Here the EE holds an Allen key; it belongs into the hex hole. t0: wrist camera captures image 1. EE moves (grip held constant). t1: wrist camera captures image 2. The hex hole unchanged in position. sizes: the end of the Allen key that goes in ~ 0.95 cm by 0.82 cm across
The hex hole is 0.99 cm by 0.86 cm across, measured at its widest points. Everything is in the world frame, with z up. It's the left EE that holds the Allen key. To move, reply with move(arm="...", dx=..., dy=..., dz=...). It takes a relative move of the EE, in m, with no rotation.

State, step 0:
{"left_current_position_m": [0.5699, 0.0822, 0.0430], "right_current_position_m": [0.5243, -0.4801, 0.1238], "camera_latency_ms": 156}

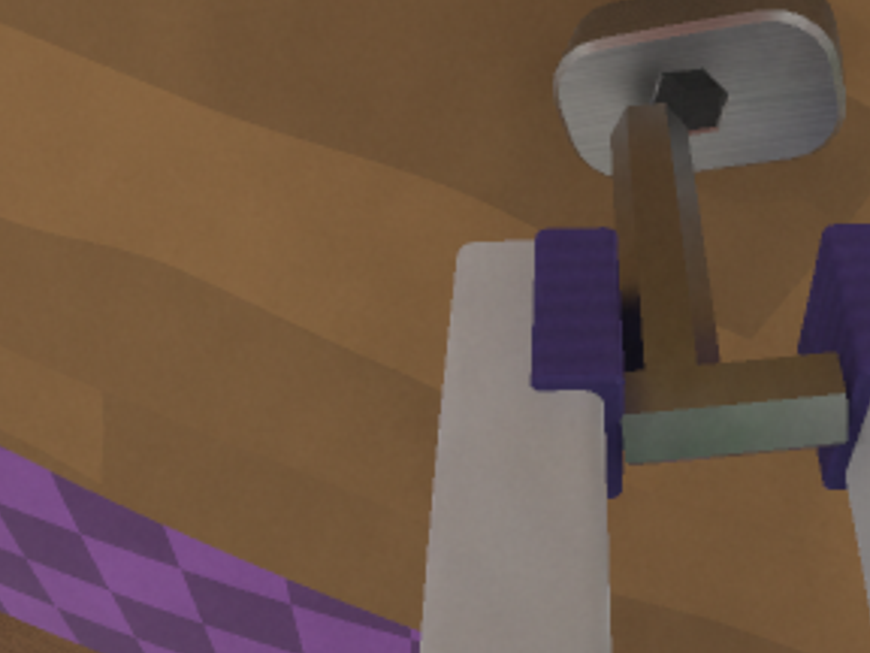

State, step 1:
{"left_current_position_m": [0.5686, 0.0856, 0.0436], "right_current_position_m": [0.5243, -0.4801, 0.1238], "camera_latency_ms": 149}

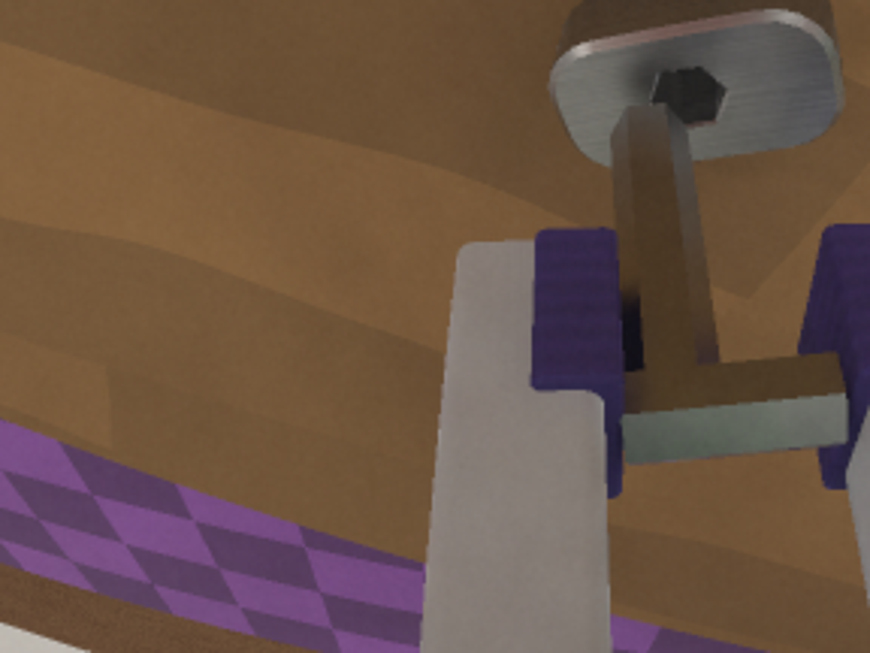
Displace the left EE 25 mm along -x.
move(arm="left", dx=-0.0250, dy=0.0000, dz=0.0000)
